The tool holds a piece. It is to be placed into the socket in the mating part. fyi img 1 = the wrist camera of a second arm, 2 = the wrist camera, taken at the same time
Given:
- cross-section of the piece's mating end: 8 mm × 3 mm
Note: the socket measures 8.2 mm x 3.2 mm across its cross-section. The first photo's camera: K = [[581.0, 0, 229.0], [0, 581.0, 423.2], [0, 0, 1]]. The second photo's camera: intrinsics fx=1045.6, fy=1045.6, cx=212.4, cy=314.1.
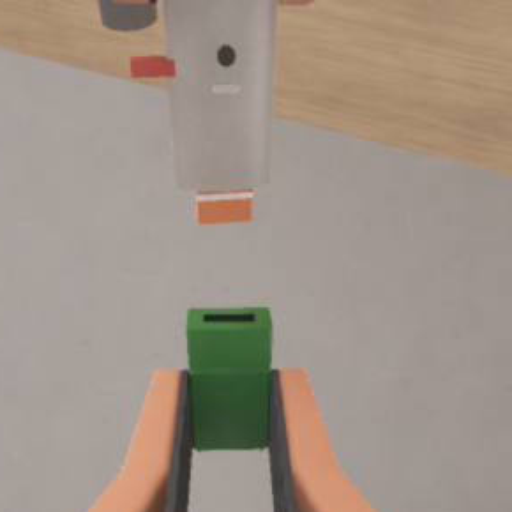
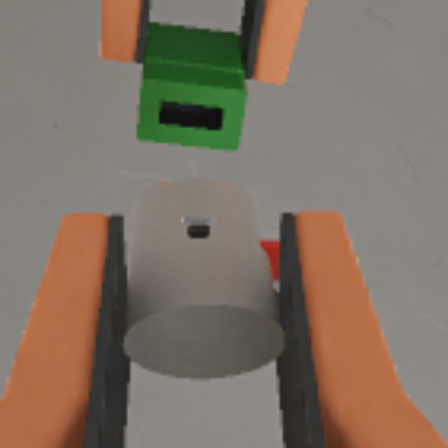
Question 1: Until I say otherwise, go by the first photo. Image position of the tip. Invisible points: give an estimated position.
[223, 219]

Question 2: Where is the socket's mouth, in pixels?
[229, 318]

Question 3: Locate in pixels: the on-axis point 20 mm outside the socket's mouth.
[228, 185]

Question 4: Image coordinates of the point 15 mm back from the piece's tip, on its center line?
[222, 108]

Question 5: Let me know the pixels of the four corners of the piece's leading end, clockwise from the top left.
[196, 217], [247, 214], [251, 221], [198, 225]

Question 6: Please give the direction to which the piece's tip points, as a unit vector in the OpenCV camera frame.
[0.01, 0.77, 0.64]

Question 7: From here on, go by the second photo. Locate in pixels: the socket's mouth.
[191, 115]

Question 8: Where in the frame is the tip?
[193, 192]

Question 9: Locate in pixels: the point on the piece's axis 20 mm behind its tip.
[199, 261]

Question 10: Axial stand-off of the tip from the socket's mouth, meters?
0.0144 m

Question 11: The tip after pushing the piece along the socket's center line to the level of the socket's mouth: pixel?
[192, 142]

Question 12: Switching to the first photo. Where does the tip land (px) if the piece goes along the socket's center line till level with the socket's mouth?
[224, 309]

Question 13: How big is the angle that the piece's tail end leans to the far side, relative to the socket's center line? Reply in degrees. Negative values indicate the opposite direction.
-6

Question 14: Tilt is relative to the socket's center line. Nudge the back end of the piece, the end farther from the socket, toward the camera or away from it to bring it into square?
Away from it

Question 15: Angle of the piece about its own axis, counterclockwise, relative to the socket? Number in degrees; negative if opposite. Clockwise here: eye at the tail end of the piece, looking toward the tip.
8

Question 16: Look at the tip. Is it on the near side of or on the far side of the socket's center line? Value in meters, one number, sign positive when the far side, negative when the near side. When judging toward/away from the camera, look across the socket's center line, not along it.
0.0036

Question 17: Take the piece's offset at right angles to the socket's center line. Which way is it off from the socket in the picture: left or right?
Left

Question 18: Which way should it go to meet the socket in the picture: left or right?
Right

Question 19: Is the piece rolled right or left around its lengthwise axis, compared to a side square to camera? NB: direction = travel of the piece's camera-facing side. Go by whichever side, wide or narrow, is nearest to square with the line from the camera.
Right
